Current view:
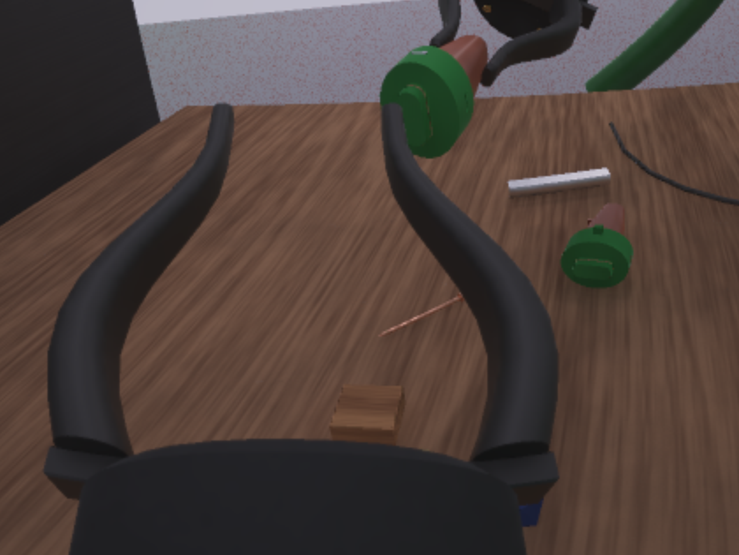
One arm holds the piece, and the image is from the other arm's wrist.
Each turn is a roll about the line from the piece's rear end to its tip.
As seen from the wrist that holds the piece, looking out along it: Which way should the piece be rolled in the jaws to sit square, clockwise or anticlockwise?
Anticlockwise
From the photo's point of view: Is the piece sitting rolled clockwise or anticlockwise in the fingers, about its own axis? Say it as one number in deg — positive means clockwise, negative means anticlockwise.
-27
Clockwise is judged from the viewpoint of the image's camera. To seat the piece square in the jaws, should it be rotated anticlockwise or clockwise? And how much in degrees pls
Clockwise, 27°
